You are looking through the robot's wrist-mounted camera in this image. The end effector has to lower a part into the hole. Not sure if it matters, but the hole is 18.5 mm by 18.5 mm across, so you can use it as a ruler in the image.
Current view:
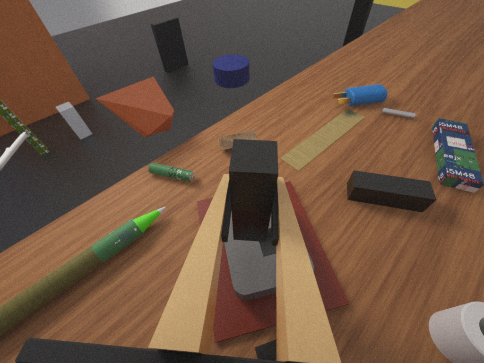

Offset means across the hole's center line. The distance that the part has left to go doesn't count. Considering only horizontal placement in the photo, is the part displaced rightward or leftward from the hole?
It's displaced leftward.
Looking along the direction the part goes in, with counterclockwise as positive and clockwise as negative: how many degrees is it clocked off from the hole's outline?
-17.4°
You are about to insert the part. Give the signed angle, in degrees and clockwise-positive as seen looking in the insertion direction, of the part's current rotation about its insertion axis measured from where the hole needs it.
+17.4°
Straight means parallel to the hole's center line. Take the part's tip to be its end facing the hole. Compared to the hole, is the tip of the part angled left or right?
Left.
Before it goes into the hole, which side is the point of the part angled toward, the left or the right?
It's angled toward the left.
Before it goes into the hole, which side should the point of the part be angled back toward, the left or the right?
It should be angled back toward the right.
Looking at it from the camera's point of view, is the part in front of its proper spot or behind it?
front
